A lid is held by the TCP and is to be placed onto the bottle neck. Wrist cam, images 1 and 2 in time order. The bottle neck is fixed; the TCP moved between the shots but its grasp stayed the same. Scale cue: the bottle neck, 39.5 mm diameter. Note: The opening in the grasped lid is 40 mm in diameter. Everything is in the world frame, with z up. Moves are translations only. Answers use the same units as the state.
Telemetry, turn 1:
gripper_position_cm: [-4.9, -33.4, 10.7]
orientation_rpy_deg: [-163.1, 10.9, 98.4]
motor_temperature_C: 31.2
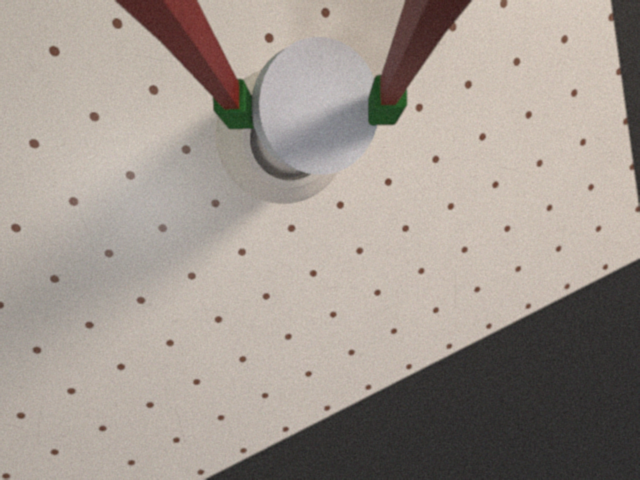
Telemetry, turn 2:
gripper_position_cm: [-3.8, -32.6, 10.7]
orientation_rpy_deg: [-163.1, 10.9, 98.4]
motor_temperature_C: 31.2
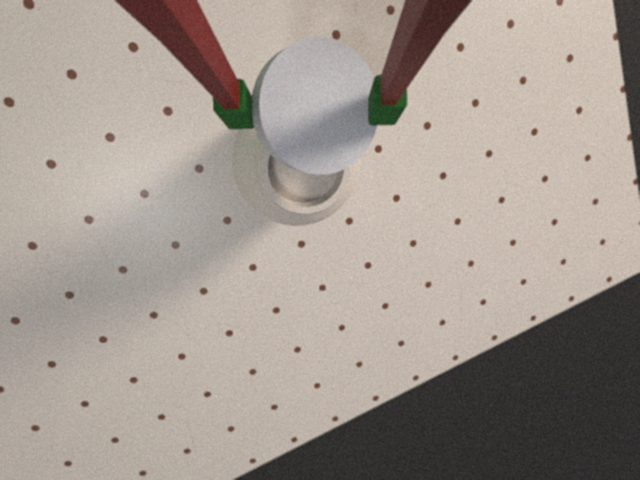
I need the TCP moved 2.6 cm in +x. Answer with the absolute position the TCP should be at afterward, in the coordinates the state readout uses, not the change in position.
[-1.2, -32.6, 10.7]

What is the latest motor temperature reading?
31.2 C
